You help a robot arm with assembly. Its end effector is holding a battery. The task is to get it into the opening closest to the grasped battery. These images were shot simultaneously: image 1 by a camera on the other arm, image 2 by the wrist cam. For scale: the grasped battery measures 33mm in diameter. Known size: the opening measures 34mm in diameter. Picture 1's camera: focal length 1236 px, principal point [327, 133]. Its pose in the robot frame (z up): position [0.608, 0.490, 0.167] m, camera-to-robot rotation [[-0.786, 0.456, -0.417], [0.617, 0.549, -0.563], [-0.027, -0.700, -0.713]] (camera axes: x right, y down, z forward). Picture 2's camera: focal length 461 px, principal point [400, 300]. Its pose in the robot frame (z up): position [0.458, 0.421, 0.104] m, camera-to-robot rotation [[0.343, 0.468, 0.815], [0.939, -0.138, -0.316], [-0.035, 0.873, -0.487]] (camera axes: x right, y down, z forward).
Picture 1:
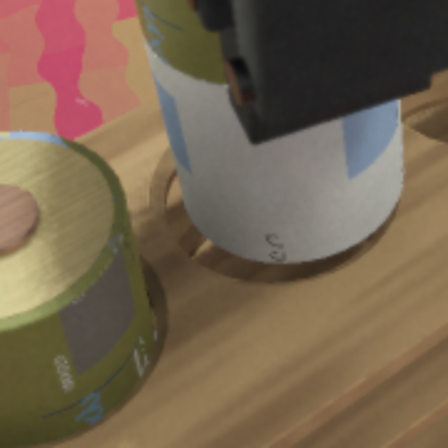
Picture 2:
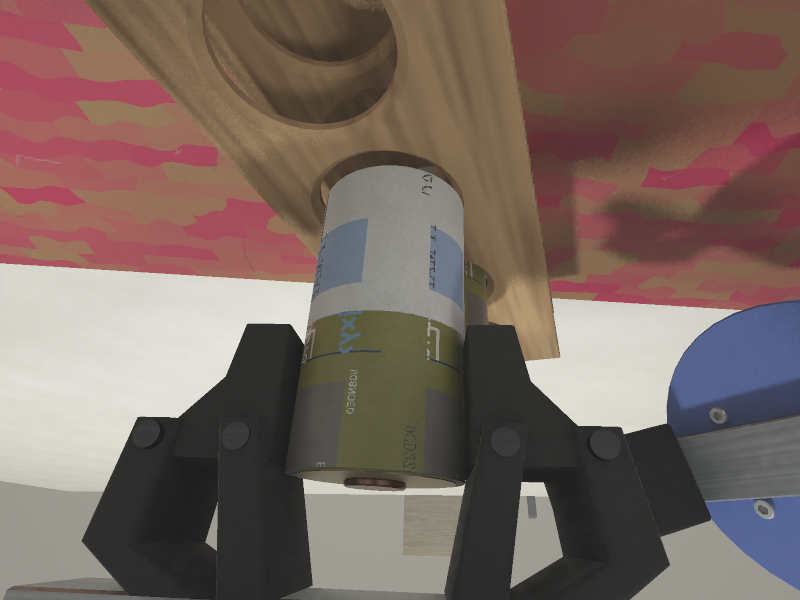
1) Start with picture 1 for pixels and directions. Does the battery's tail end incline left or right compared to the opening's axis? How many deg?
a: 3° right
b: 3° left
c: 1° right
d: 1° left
b
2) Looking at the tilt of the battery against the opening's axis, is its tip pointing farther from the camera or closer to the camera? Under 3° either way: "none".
none
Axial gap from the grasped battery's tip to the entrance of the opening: 3.0 mm
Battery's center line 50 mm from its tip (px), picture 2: [379, 420]
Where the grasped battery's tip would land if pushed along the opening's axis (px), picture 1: [293, 191]
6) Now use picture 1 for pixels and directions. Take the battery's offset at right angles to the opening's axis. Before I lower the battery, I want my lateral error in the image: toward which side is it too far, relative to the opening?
The right.
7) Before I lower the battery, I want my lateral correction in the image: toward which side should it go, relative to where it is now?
The left.
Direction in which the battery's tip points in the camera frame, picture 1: [0.08, 0.70, 0.71]
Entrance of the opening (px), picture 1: [275, 185]
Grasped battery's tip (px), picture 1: [293, 177]
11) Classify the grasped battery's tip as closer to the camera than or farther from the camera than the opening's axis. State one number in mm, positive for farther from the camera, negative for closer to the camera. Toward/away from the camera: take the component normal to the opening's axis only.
-1.4
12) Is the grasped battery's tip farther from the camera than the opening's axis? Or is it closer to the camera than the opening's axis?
Closer
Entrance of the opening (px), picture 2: [387, 208]
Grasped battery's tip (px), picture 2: [394, 212]
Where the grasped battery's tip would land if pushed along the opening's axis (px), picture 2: [395, 202]
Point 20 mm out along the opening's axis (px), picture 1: [266, 89]
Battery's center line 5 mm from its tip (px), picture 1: [289, 154]
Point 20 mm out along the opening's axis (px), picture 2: [383, 276]
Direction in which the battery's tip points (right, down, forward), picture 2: [0.05, -0.90, 0.44]
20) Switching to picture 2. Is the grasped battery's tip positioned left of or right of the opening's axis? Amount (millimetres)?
Right, 1.9 mm
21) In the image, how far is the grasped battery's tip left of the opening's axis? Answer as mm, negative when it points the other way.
-1.9
